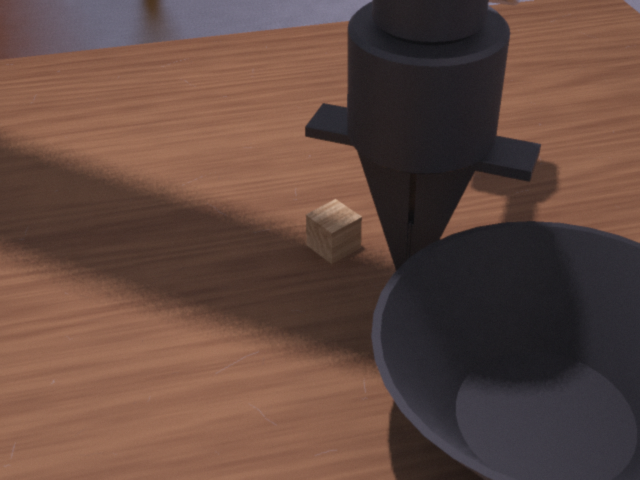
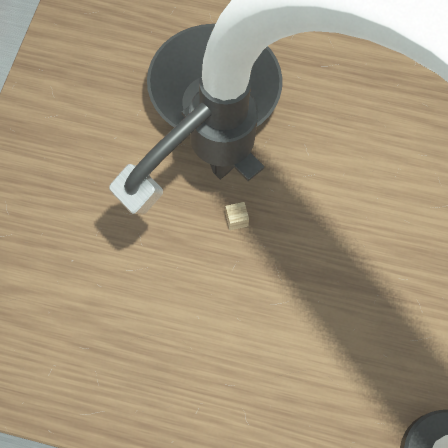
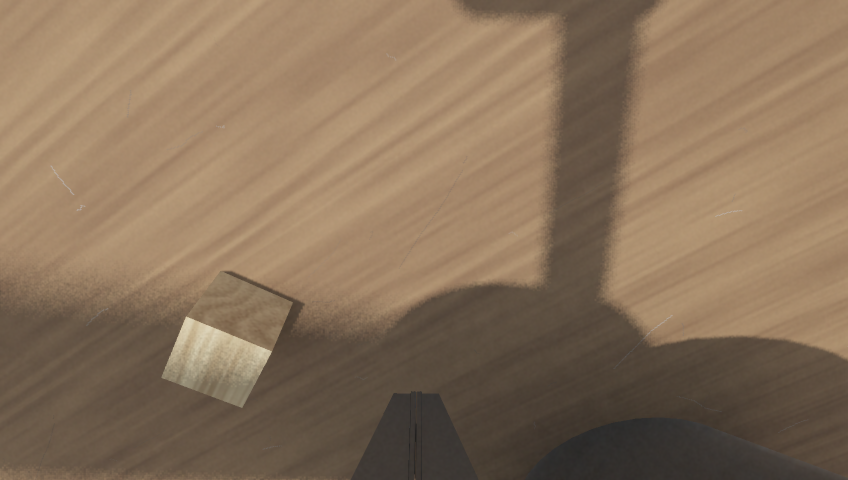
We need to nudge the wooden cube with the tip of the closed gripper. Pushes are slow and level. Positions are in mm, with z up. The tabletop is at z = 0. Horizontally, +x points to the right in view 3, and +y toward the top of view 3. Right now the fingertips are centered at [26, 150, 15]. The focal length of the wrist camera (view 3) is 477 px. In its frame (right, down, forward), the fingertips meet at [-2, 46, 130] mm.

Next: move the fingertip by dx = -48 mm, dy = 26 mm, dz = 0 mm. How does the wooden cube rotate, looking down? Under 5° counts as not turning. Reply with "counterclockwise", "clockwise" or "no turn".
counterclockwise
